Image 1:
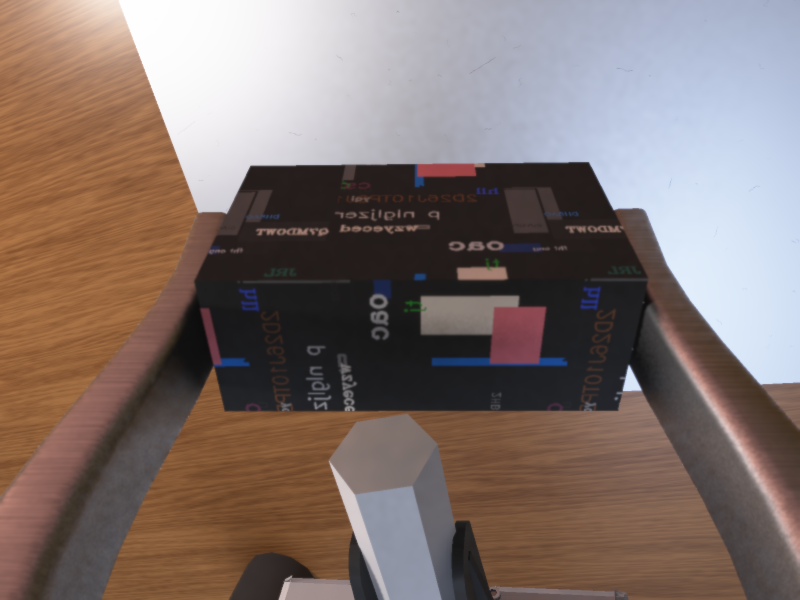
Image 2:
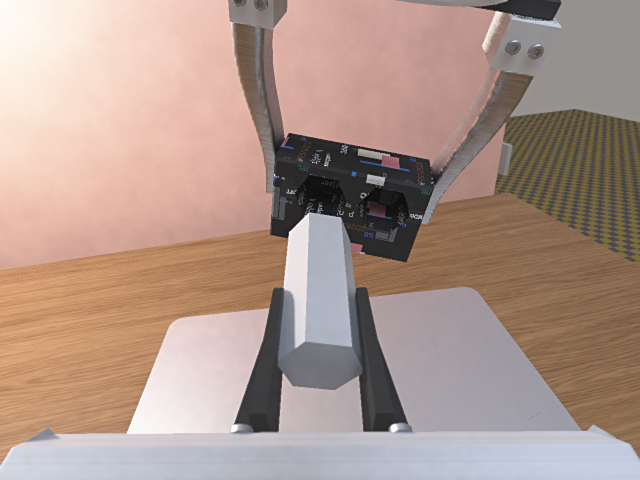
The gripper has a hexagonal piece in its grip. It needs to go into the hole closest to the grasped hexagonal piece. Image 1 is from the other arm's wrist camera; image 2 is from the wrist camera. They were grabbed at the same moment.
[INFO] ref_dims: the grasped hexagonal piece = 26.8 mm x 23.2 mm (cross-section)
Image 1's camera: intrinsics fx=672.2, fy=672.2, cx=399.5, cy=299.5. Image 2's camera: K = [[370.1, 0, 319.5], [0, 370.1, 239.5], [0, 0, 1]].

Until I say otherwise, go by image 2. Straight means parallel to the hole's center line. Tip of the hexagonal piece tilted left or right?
Left

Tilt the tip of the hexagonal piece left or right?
Right

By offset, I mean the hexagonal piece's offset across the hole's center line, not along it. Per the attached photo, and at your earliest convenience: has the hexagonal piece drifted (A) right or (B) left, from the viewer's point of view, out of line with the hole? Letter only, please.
A

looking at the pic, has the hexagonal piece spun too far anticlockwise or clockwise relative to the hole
clockwise
